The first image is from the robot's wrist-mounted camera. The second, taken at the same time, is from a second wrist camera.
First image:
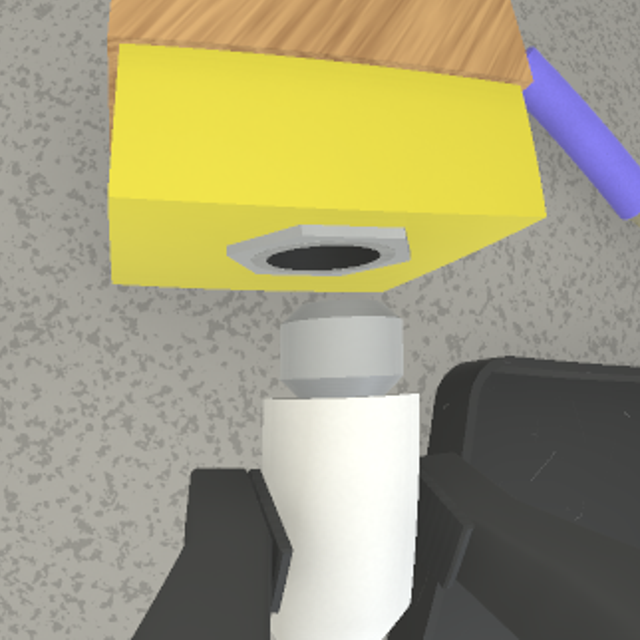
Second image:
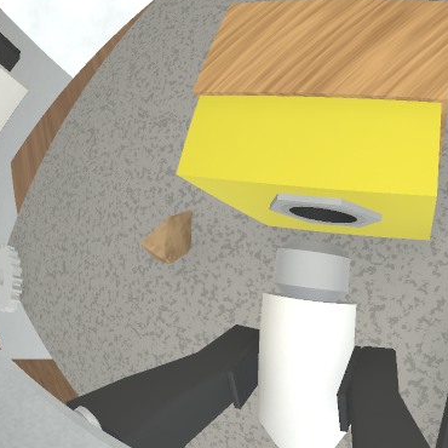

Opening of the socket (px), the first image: [323, 259]
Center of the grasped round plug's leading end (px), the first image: [340, 305]
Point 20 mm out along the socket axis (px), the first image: [325, 380]
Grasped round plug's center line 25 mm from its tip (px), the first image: [340, 468]
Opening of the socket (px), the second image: [323, 215]
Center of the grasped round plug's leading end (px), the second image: [315, 243]
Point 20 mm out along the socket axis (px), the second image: [315, 288]
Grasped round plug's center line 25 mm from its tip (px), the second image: [306, 341]
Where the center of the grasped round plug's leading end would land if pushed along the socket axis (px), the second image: [319, 210]
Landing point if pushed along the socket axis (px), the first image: [338, 250]
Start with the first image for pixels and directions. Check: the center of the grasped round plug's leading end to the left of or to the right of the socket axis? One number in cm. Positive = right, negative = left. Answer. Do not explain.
0.3
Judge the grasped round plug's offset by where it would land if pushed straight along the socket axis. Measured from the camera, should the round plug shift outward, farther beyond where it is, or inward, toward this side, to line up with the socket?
Outward
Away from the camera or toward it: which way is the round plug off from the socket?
toward
